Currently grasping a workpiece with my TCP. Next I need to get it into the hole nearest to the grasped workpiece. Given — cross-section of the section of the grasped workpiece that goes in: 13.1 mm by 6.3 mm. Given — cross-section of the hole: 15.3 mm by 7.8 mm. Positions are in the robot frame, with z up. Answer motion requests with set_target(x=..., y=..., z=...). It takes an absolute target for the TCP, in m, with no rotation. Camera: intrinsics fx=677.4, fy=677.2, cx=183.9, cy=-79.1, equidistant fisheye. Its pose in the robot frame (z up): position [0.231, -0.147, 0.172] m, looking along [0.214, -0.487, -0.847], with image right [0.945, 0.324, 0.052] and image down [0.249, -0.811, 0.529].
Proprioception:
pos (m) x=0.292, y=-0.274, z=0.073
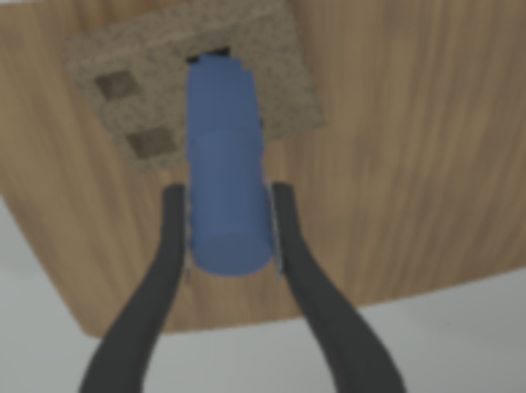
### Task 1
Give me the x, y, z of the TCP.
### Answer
x=0.292, y=-0.274, z=0.073

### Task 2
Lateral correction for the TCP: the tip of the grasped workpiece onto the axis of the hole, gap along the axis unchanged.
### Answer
set_target(x=0.290, y=-0.276, z=0.073)
